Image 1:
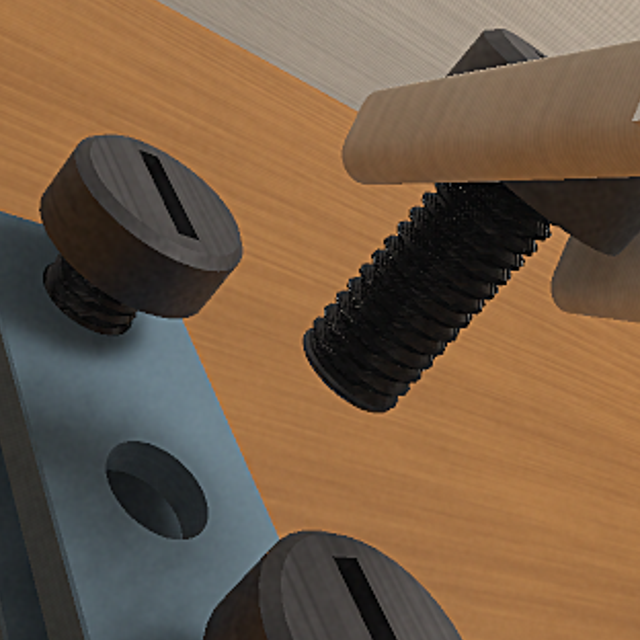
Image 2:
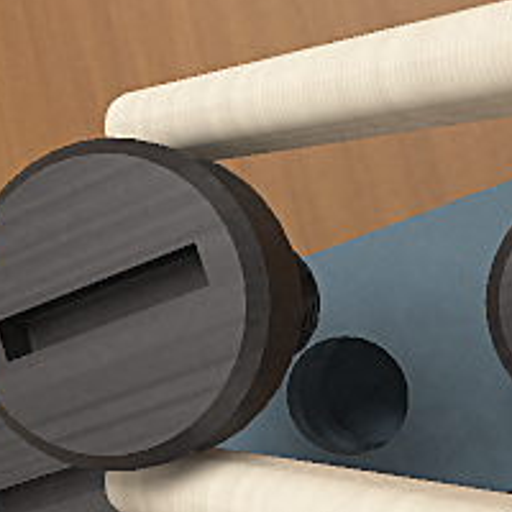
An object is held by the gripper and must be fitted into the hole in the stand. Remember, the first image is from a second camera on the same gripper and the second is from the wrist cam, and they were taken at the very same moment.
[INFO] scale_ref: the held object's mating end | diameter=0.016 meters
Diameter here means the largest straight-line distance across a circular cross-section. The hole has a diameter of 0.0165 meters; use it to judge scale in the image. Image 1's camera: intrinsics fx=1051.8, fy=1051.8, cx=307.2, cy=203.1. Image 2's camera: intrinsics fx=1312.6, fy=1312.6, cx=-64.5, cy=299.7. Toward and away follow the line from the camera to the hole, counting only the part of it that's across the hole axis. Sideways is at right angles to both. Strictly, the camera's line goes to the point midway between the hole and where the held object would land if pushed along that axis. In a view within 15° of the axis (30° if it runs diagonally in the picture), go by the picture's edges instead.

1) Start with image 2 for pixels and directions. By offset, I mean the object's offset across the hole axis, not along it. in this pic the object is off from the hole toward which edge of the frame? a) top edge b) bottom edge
a
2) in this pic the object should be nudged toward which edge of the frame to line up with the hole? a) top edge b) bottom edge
b
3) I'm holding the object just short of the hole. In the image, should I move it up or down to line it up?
down
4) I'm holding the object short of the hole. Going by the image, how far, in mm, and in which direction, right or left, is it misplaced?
5 mm, left
